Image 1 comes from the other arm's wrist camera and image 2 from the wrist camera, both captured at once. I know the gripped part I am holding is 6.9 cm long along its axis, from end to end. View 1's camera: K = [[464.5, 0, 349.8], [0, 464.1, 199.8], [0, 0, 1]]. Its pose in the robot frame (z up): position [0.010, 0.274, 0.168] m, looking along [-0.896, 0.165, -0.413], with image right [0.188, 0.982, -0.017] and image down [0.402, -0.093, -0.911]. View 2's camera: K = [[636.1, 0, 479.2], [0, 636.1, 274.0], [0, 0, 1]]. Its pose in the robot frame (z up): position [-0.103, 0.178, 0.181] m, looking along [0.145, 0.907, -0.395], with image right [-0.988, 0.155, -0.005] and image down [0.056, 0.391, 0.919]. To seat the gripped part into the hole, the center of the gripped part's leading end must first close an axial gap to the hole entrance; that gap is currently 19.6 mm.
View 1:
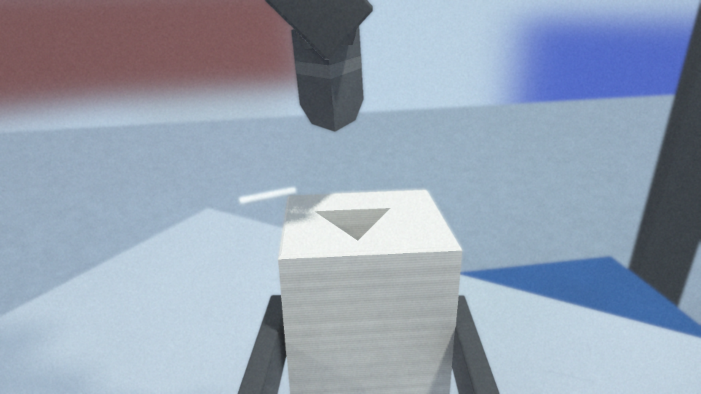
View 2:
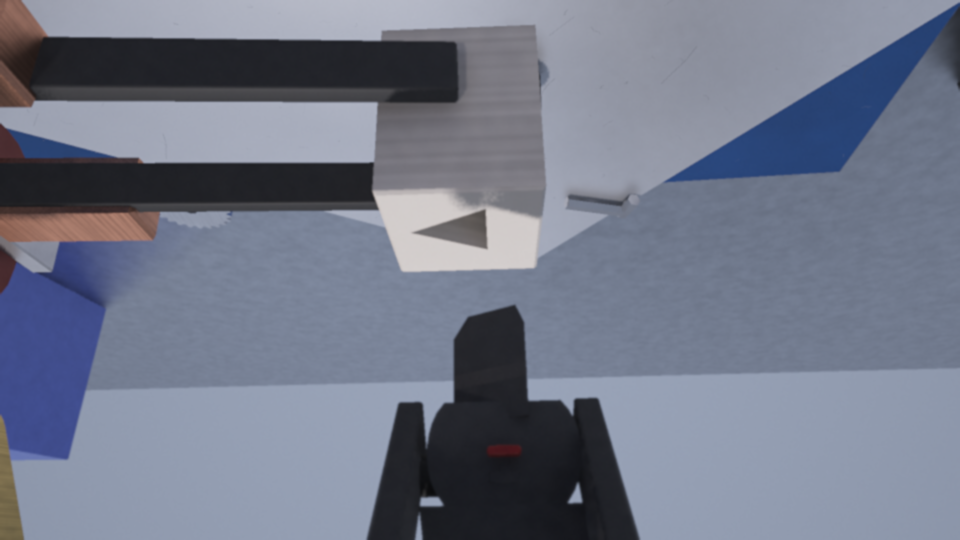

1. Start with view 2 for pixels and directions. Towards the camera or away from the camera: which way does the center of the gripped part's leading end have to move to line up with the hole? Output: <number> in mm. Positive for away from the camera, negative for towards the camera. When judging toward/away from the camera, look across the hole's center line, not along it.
4

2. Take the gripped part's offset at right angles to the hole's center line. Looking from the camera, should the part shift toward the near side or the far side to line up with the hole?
Far side

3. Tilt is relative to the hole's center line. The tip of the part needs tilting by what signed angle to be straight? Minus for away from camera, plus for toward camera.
+3.2°

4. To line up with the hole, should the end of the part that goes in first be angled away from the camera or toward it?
toward

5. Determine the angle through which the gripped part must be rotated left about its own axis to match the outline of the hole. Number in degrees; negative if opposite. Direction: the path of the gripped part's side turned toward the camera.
0.0
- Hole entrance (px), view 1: (354, 219)
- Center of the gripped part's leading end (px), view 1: (334, 125)
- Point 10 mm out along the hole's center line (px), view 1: (353, 177)
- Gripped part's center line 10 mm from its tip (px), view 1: (330, 79)
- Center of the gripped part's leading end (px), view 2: (499, 315)
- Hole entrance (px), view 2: (461, 231)
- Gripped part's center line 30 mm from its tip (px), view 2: (504, 484)
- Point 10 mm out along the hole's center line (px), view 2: (461, 276)
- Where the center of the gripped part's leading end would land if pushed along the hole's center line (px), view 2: (496, 221)
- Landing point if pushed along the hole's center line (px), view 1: (336, 206)
